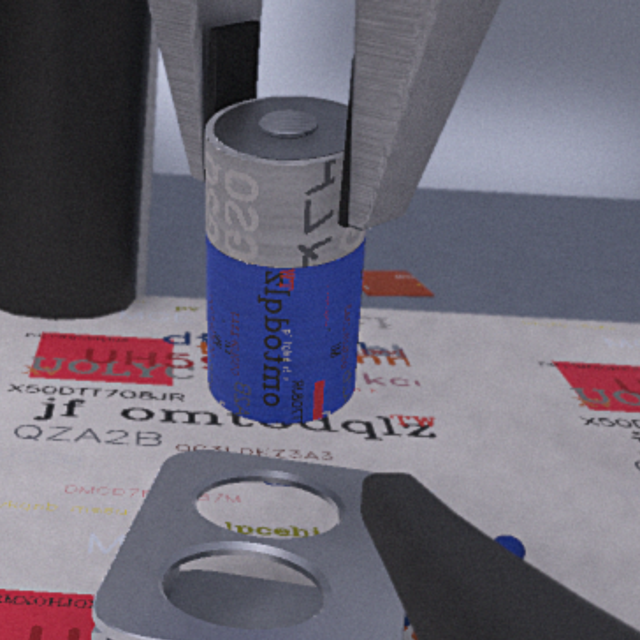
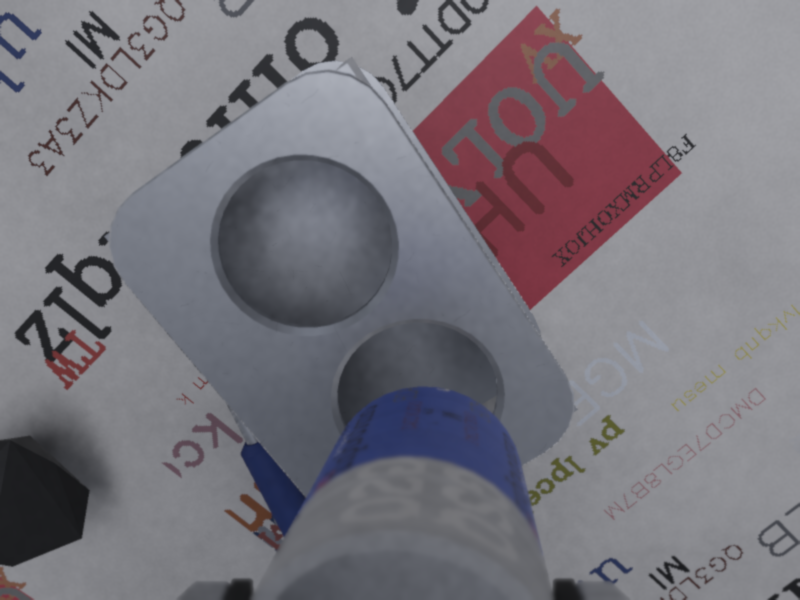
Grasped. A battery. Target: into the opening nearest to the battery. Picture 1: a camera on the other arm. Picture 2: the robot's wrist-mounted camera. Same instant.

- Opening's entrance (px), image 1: (268, 502)
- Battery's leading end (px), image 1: (281, 382)
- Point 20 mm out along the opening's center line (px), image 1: (275, 423)
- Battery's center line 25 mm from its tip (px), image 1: (283, 285)
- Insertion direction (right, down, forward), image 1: [-0.05, 0.92, 0.39]
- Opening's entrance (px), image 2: (418, 400)
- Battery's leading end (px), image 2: (425, 480)
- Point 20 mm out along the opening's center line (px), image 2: (423, 449)
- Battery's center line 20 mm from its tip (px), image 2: (419, 526)
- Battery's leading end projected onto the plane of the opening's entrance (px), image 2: (416, 400)
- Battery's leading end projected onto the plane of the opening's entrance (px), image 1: (269, 502)
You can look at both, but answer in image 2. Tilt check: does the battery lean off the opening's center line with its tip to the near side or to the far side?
Far side
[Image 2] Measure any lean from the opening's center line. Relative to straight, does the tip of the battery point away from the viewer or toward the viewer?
away
